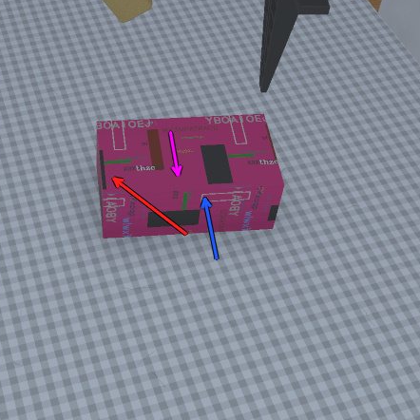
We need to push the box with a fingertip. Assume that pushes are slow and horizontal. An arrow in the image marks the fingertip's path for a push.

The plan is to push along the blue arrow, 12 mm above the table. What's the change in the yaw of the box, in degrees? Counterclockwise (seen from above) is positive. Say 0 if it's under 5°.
15

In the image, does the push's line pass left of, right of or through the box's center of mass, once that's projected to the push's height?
Right of it

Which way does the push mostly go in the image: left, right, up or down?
up

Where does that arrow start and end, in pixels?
From [216, 258] to [204, 199]
